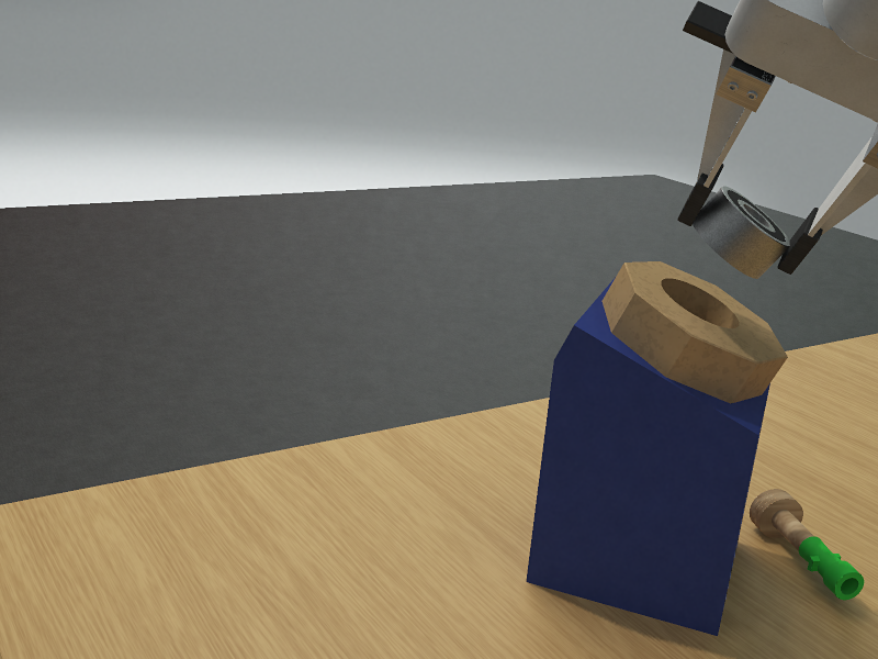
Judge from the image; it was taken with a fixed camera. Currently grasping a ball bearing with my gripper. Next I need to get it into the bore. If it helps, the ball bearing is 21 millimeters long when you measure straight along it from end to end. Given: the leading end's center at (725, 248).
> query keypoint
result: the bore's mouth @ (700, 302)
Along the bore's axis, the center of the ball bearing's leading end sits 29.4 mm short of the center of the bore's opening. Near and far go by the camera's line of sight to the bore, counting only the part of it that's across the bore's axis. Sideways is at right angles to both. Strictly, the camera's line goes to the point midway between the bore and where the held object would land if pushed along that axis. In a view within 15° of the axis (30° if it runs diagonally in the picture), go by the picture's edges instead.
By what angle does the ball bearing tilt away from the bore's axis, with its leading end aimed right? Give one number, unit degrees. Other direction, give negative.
-11

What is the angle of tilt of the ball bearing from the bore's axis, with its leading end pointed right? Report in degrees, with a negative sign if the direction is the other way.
-11

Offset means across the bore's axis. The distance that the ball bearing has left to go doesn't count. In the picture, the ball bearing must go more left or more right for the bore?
More right

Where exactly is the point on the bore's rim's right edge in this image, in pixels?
(738, 325)

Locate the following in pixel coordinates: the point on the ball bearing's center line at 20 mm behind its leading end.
(755, 216)

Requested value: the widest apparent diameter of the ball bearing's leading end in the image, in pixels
89 px

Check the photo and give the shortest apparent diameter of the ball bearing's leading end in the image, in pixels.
19 px

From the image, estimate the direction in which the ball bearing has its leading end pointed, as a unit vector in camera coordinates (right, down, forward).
[-0.57, 0.70, 0.43]

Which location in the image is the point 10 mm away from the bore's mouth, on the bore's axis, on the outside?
(710, 285)

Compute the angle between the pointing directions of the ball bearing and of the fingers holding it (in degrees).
41°

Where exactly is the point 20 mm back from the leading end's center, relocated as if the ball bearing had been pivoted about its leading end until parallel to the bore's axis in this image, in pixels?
(748, 211)

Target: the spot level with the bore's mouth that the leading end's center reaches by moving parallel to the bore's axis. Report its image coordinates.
(693, 299)
